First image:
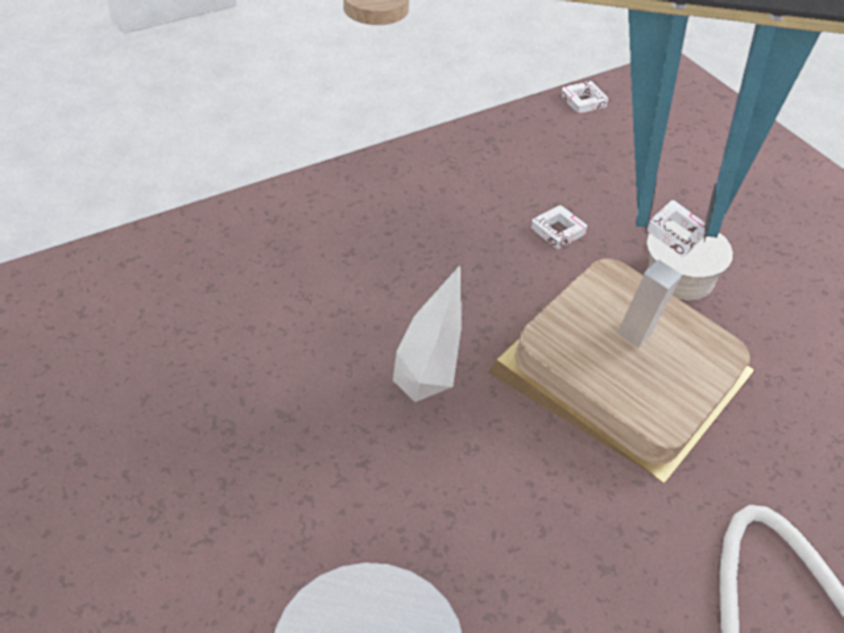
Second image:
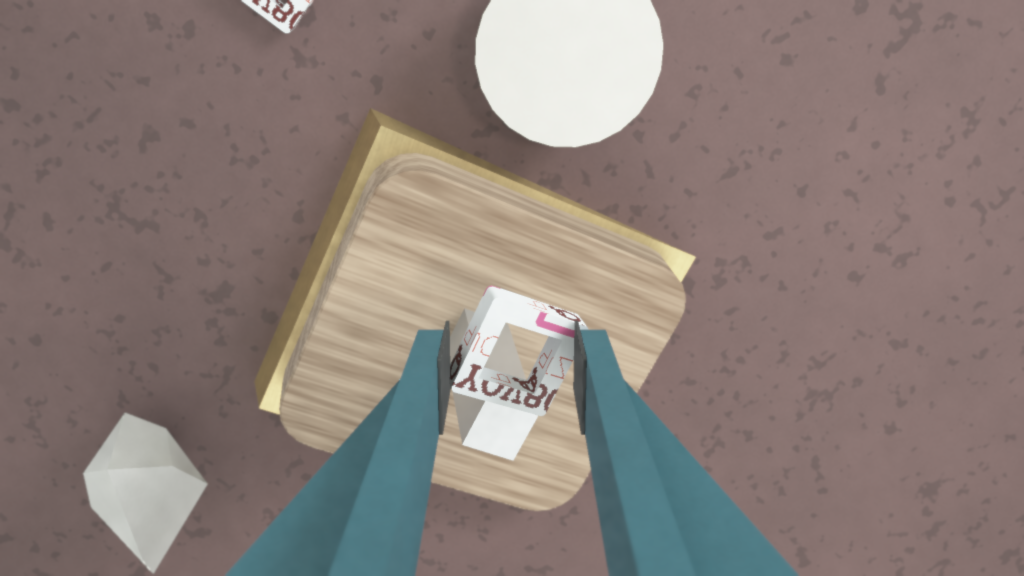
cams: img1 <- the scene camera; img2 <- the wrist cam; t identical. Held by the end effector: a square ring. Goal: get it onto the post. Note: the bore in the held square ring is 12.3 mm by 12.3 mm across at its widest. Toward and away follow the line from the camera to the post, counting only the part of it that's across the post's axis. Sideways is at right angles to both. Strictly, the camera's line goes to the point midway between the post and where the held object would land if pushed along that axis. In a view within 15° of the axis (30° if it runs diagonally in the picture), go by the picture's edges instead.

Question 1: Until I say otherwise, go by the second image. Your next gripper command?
Tilt the square ring's back end 6 degrees left, pivoting on its leading end. Shift the square ring 7 mm left and 21 mm away from the camera. Then push it straight on.

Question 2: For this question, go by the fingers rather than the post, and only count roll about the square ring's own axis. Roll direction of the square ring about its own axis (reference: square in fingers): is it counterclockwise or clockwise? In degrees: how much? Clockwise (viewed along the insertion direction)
Clockwise, 26 degrees

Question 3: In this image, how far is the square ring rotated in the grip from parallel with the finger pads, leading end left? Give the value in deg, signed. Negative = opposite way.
15
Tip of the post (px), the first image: [663, 273]
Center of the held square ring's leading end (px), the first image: [675, 233]
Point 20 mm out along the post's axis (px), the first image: [679, 241]
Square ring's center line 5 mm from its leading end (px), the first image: [680, 225]
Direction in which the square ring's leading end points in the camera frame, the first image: [-0.25, 0.61, 0.75]
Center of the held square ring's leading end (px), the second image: [512, 345]
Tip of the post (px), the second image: [500, 430]
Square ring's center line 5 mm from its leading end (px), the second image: [519, 357]
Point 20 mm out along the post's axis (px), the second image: [515, 490]
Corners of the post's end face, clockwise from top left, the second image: [486, 398], [538, 415], [513, 460], [462, 444]
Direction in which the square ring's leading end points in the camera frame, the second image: [-0.26, -0.41, 0.88]
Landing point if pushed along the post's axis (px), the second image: [509, 336]
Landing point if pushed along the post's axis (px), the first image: [672, 239]
